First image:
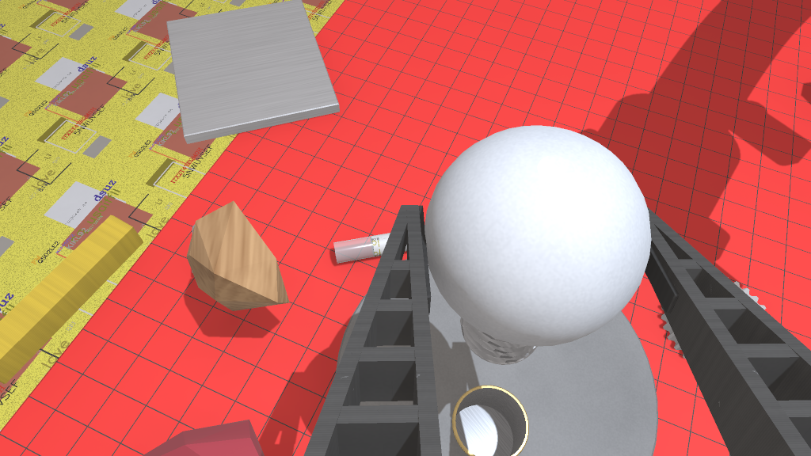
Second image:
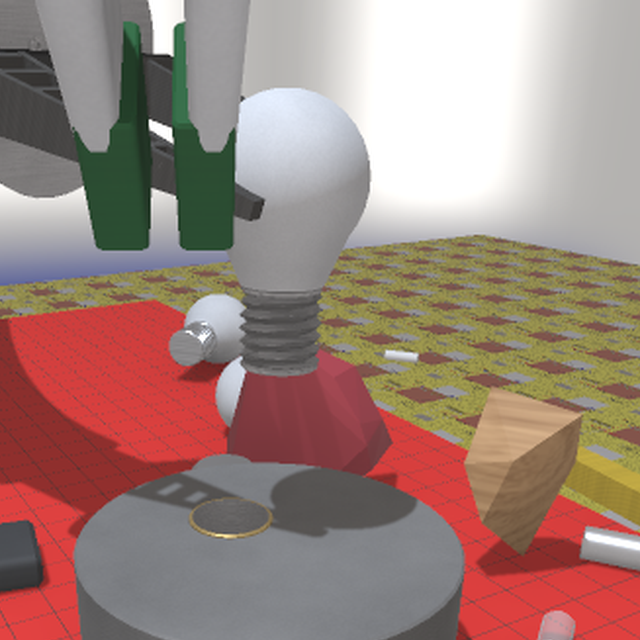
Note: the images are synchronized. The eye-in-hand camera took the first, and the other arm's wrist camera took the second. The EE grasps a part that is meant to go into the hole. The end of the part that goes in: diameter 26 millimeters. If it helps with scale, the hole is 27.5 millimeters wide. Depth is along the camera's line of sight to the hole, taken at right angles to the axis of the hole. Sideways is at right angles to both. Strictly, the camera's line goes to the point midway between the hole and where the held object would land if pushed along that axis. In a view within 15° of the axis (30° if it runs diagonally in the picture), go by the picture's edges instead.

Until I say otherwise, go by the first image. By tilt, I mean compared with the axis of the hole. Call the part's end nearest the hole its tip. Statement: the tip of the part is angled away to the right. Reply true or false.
true
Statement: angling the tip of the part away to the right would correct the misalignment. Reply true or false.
false
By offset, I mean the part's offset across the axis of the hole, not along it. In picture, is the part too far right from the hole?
No
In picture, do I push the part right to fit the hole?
Yes
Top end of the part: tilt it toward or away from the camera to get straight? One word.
away
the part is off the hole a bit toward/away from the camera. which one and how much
away, 11 mm
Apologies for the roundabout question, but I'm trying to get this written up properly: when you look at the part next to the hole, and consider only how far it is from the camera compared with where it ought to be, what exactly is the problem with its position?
It's too far from the camera
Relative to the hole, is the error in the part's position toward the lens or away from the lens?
Away from the lens
